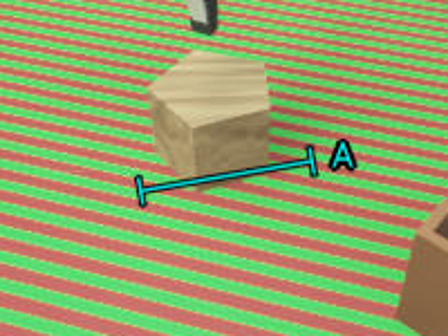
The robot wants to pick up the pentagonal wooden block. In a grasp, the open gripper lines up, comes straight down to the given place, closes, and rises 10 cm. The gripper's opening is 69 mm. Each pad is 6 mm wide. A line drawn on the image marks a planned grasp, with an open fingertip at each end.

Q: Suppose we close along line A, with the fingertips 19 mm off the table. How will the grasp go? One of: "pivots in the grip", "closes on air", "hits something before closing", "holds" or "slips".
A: closes on air
